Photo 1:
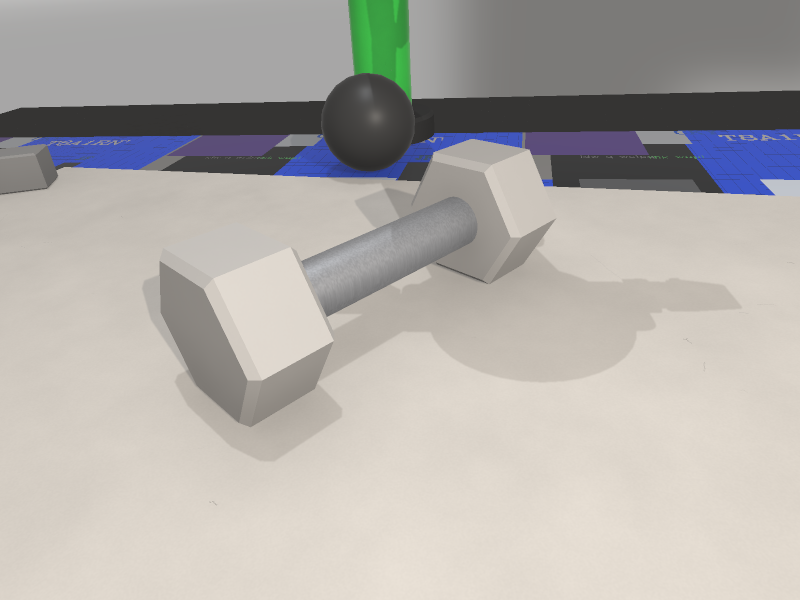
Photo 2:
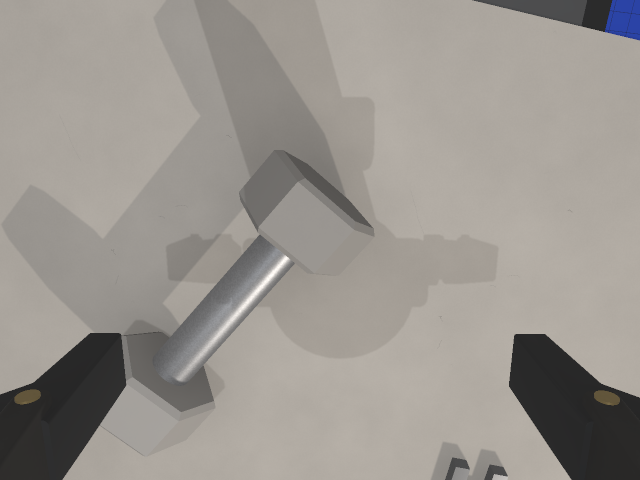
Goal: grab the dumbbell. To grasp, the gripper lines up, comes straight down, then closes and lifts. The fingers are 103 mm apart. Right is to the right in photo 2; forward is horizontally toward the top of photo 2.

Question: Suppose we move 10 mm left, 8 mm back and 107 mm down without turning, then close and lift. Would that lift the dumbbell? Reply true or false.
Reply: false

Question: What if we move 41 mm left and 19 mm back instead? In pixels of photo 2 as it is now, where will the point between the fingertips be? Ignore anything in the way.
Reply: (169, 422)
